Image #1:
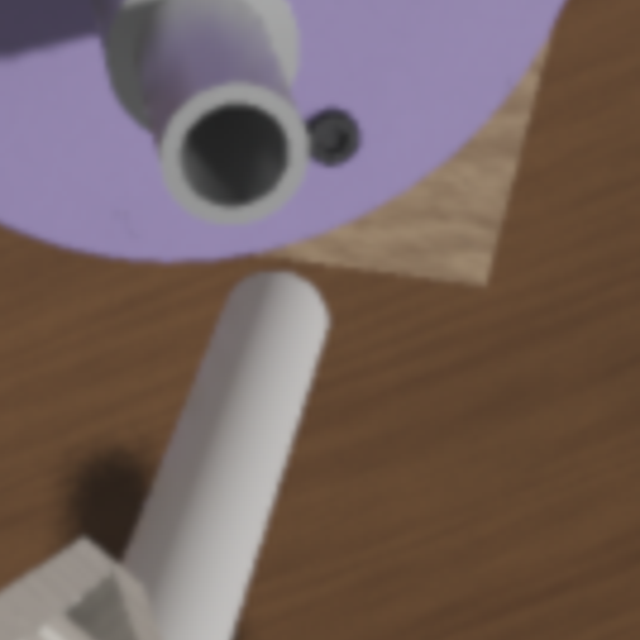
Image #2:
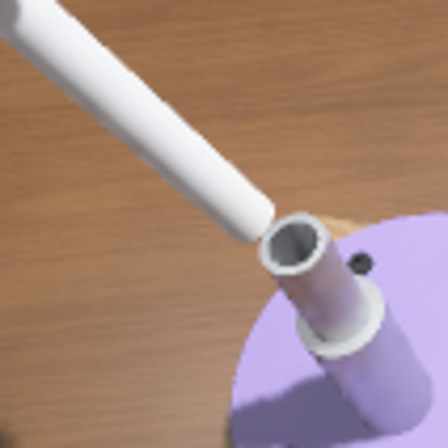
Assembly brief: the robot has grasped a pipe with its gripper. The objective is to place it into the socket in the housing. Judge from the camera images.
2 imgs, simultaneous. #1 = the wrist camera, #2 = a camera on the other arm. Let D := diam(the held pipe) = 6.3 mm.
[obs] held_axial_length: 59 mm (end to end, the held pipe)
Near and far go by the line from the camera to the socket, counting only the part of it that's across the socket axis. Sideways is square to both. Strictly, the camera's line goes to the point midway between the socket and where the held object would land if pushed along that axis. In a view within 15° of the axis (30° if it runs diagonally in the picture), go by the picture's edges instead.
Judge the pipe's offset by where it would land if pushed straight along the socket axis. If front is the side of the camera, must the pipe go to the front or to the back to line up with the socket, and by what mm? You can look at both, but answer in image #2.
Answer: To the back, 4.7 mm.
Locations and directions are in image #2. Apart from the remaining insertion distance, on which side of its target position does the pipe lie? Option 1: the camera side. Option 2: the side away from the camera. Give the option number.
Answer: 1
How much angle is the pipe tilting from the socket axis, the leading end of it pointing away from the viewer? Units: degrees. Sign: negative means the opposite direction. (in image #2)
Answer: -11
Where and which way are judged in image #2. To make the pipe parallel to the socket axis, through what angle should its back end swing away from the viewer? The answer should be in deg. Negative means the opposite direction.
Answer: -11
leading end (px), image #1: (274, 319)
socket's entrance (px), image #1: (234, 155)
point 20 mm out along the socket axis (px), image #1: (273, 278)
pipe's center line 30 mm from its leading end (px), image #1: (197, 537)
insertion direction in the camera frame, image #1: [-0.04, -0.48, 0.88]
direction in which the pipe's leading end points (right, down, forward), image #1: [0.21, -0.45, 0.87]
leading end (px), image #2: (252, 221)
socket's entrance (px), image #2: (293, 244)
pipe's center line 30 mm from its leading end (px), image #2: (83, 69)
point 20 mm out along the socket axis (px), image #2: (235, 157)
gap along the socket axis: 14.0 mm
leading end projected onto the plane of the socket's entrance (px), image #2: (292, 278)
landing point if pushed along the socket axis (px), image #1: (248, 232)
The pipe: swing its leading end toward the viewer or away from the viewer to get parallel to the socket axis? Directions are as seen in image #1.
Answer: toward
